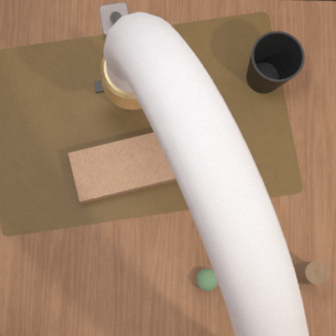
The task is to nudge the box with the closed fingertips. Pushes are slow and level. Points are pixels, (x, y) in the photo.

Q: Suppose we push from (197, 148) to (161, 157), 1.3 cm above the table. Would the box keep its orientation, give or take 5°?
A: Yes
